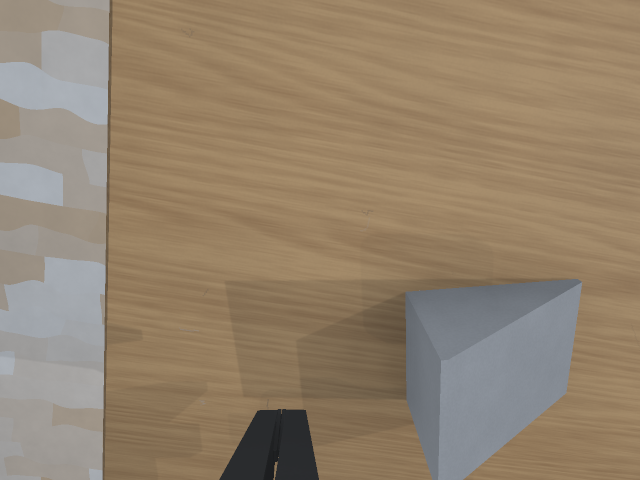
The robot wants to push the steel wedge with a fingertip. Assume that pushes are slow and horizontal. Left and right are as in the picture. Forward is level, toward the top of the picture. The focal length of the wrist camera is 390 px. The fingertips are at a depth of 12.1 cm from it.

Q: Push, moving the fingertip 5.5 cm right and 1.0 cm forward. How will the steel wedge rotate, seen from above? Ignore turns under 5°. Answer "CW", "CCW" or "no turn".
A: CW

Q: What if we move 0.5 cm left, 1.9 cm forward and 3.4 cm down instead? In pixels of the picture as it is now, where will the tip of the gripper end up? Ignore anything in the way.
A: (274, 308)

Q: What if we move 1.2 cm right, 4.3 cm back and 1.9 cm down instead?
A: (319, 468)

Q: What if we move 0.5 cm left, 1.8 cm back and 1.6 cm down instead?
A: (274, 422)
